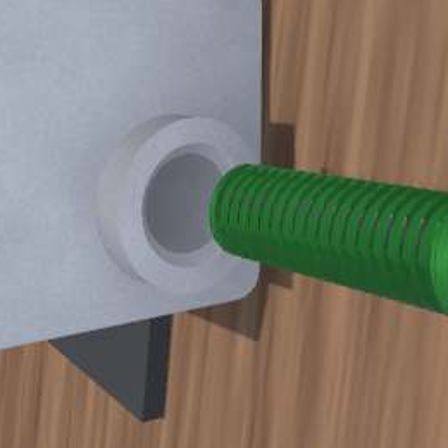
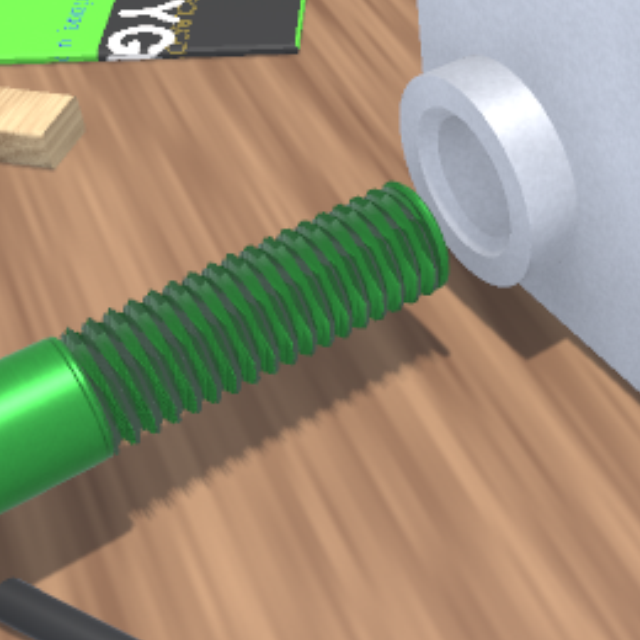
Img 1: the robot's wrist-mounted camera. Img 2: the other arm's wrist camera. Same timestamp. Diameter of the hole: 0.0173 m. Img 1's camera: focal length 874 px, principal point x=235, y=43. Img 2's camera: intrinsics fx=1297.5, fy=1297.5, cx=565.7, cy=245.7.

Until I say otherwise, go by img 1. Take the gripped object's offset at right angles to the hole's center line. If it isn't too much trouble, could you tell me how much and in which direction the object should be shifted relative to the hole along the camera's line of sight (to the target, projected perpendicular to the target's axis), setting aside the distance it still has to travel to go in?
5.0 mm toward the camera

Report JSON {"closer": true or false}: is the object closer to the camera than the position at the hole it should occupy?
{"closer": false}

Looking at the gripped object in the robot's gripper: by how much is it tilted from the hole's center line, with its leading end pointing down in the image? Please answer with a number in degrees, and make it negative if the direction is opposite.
0.7
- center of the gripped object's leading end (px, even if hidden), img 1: x=244, y=209
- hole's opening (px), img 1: x=194, y=204
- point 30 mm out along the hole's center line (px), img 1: x=314, y=234
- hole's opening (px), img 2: x=462, y=183
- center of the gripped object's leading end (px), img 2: x=417, y=234
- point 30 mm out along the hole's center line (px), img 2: x=257, y=277
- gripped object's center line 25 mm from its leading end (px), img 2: x=247, y=316
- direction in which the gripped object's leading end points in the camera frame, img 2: [0.78, -0.41, 0.48]
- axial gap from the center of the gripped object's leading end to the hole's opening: 7.2 mm
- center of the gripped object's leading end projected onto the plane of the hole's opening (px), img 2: x=463, y=212
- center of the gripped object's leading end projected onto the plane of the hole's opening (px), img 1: x=218, y=203
